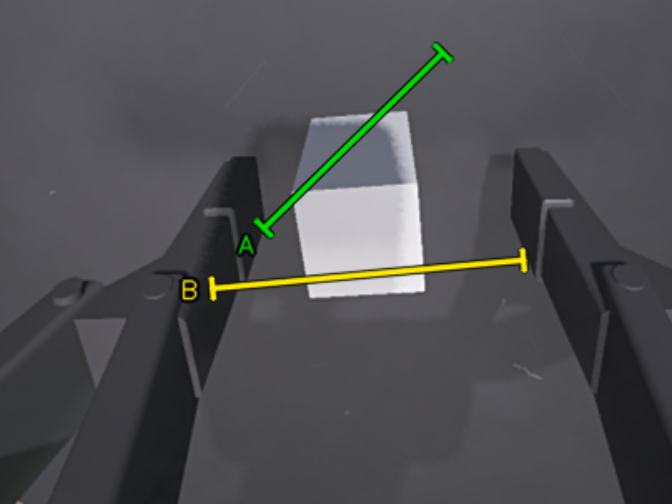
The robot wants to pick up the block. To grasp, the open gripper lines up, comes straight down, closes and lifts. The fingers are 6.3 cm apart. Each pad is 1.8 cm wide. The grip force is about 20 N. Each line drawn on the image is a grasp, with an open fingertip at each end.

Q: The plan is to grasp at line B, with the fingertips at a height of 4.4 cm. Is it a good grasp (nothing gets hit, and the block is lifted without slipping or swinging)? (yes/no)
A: no
